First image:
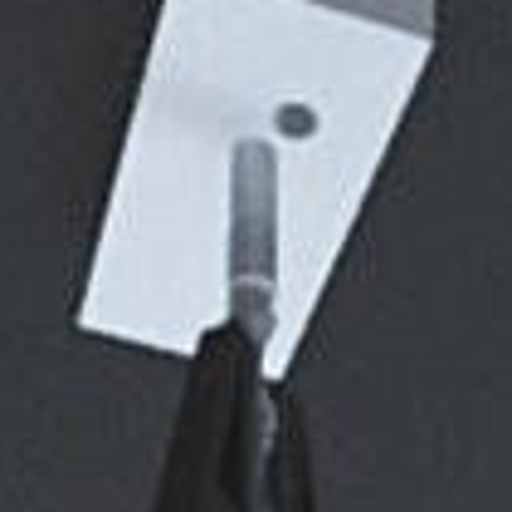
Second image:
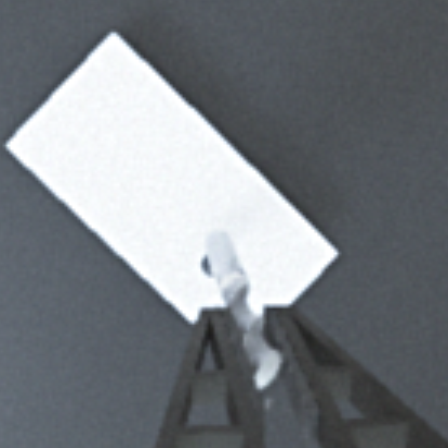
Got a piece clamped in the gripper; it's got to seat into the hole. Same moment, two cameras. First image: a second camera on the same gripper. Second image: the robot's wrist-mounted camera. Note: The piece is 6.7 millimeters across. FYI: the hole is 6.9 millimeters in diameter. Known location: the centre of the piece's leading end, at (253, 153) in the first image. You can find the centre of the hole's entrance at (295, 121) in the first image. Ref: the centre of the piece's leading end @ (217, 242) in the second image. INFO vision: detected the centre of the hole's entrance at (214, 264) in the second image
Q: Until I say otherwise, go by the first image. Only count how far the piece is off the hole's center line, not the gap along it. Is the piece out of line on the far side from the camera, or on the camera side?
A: On the far side from the camera, 3.4 mm.
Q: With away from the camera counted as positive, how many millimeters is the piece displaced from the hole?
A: 3.4 mm
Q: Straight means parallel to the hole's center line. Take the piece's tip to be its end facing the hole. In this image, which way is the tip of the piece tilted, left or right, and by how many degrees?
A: Left, 6 degrees
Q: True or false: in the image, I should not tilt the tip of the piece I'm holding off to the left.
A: True
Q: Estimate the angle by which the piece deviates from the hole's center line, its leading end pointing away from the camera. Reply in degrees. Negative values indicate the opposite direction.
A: +4
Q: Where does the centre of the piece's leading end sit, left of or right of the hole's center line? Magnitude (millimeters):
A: Left, 5.1 mm
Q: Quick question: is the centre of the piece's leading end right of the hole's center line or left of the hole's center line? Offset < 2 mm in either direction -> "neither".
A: Left
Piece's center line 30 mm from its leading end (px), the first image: (252, 294)
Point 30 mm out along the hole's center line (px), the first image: (273, 267)
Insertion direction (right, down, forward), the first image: [0.13, -0.80, 0.59]
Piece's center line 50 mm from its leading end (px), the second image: (250, 328)
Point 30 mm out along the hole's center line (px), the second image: (231, 295)
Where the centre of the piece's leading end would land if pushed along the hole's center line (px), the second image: (215, 239)
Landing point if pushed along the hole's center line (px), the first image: (257, 133)
